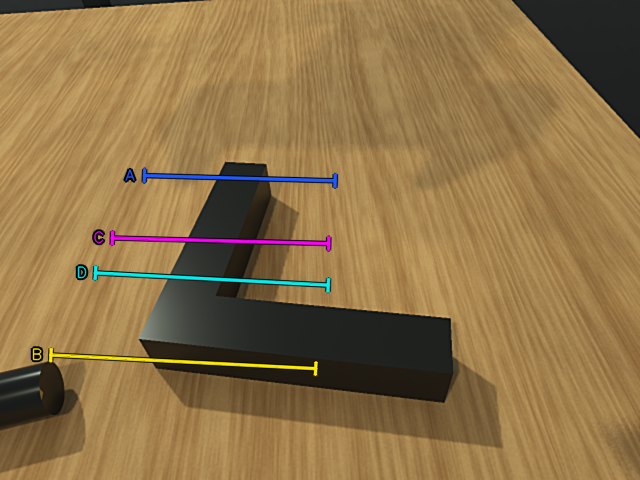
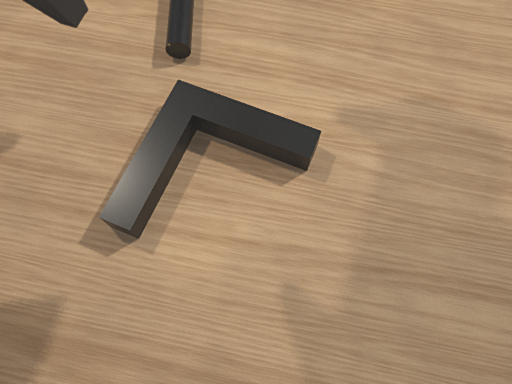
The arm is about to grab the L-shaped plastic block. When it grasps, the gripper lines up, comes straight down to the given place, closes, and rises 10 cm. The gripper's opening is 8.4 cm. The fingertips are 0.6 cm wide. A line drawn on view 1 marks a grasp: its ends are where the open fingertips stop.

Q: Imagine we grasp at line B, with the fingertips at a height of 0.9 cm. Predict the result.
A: A finger hits the L-shaped plastic block on the way in.
